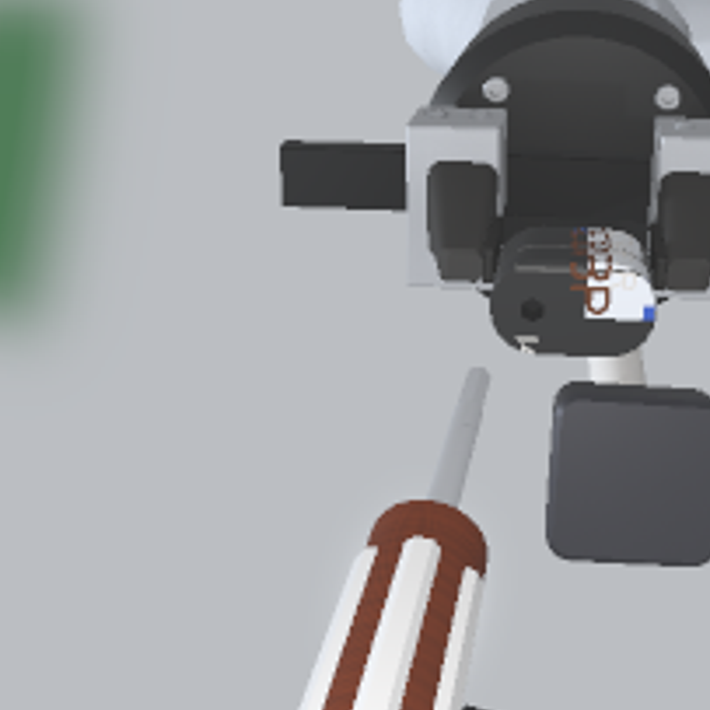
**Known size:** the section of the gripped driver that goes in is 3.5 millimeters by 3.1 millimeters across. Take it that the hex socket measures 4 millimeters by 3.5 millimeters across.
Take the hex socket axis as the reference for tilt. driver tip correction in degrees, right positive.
-2.1
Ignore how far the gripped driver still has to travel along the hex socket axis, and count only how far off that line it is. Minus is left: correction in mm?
5.8 mm
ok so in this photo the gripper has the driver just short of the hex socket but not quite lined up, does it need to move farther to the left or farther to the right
farther to the right
